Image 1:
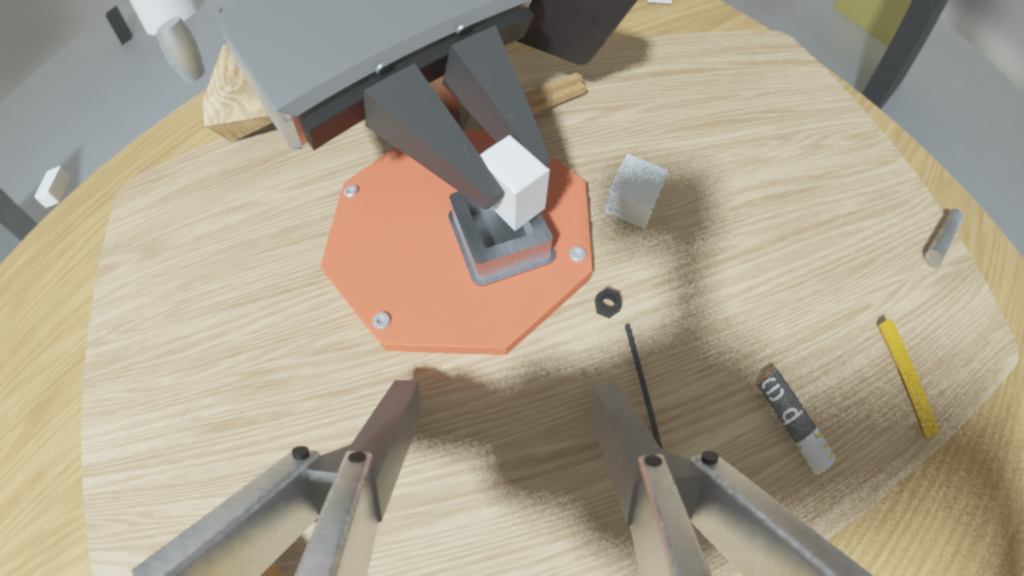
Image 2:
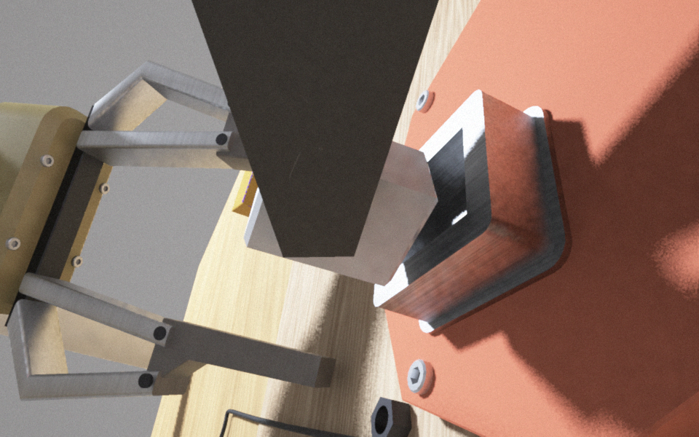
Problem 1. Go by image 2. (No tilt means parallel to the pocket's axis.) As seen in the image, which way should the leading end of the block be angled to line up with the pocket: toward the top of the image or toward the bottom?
bottom
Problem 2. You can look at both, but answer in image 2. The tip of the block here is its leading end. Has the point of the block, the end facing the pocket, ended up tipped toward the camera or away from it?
Toward the camera
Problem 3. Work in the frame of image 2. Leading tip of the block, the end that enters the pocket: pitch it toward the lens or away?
Away
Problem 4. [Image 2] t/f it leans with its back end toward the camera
false
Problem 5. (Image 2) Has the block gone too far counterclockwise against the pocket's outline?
Yes
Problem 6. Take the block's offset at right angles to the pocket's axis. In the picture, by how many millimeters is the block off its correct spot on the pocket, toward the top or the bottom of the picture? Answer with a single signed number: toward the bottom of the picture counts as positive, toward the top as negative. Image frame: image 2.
+3.9 mm
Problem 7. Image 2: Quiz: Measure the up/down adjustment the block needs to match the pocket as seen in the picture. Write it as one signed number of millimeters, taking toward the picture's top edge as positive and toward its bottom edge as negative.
+3.9 mm
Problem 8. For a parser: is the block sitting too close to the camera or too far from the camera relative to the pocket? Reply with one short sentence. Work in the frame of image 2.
It is too close to the camera.
